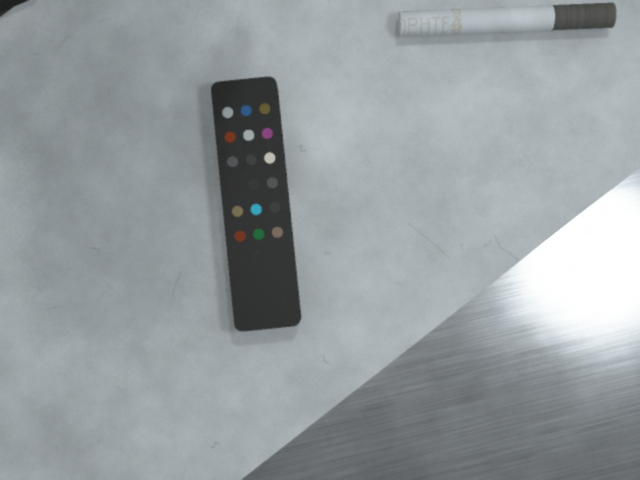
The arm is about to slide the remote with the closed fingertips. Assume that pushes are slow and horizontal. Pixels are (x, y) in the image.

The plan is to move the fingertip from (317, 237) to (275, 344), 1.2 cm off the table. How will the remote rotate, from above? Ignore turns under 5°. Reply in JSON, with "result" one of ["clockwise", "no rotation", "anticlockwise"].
{"result": "clockwise"}
